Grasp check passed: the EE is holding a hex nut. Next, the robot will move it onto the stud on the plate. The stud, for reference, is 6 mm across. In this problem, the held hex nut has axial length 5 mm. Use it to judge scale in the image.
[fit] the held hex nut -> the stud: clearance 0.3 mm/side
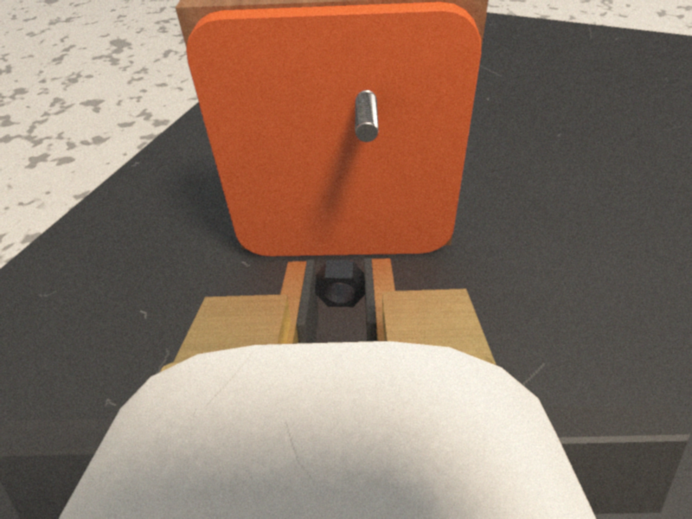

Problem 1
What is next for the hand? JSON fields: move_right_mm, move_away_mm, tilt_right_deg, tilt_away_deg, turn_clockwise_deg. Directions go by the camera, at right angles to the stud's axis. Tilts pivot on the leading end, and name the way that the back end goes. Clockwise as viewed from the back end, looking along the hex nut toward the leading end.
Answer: {"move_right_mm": 5.8, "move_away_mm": -10.4, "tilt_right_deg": 2, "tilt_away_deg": 0, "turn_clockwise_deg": 0}
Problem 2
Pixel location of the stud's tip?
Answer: (366, 132)
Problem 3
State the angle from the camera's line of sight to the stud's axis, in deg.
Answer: 33°
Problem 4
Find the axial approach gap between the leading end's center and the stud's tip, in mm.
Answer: 39 mm
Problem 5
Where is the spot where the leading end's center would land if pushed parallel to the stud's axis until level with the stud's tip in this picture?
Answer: (344, 166)
